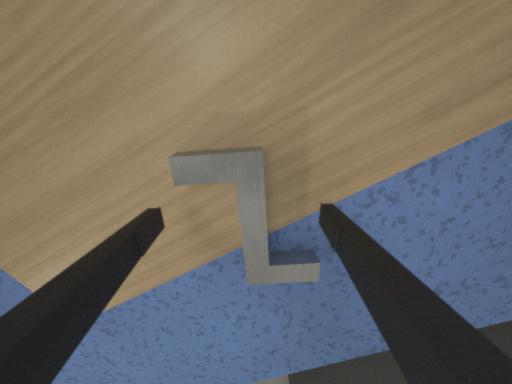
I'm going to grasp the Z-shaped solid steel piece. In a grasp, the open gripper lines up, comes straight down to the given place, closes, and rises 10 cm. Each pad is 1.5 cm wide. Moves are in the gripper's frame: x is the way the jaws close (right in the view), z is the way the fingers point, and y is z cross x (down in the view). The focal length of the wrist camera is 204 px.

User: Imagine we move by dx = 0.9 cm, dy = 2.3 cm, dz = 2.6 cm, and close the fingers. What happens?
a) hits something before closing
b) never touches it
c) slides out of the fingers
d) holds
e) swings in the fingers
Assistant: d
